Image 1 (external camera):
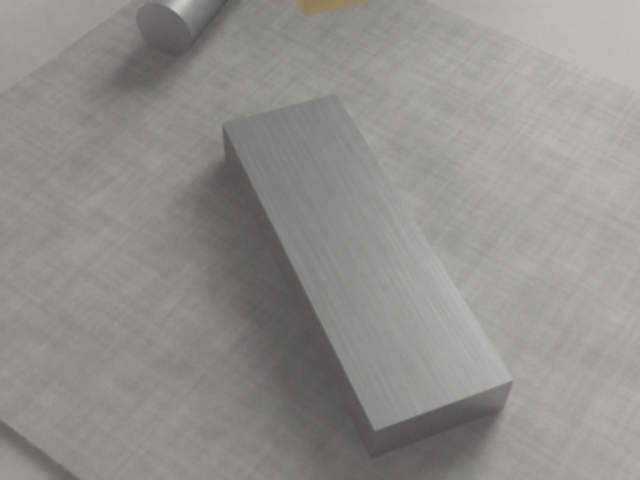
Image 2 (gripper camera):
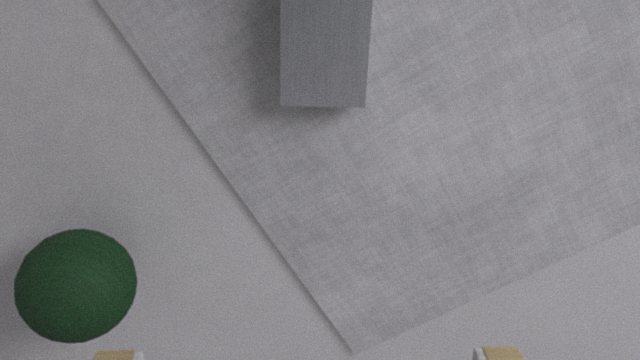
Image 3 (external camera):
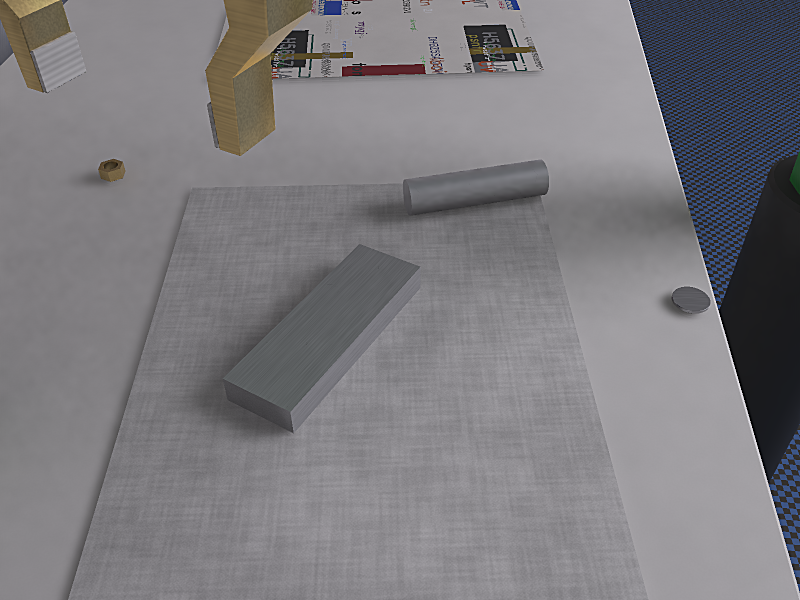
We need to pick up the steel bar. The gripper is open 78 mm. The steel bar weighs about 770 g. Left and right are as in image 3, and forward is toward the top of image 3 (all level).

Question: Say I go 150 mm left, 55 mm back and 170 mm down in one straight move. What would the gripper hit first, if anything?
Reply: The ball
